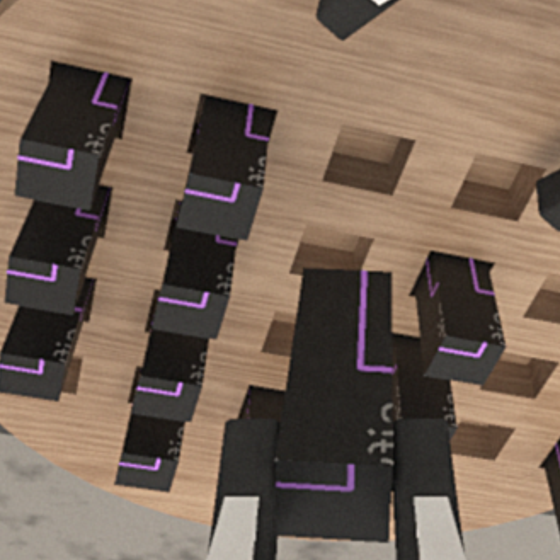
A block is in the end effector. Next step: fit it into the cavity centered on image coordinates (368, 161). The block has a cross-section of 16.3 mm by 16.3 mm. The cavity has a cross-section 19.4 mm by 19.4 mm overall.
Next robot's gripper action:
Swing the block's rear end 4° right and 7° to the far side, pivoting on its tip. Twist it 16° clockwise, as seen from its rear end. Shift the block 5.9 mm right and 14.1 mm to the far side. Then slide it straight in.
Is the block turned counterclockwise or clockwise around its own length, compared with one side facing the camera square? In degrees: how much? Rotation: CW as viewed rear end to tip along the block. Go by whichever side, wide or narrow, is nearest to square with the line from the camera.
3° counterclockwise
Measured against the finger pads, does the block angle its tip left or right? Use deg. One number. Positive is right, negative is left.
3
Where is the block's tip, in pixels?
(347, 303)
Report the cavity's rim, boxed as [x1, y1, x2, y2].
[321, 123, 416, 195]
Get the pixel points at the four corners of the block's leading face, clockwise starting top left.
(303, 267), (392, 271), (389, 338), (304, 334)
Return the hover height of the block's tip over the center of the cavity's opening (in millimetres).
57.6
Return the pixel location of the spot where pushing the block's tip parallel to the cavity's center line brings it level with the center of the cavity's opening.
(342, 118)
